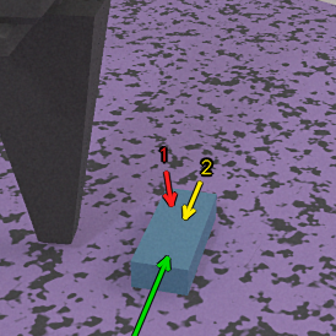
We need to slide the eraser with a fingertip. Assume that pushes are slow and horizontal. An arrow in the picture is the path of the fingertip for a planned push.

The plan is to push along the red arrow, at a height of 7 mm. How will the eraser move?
It slides along with almost no turn.
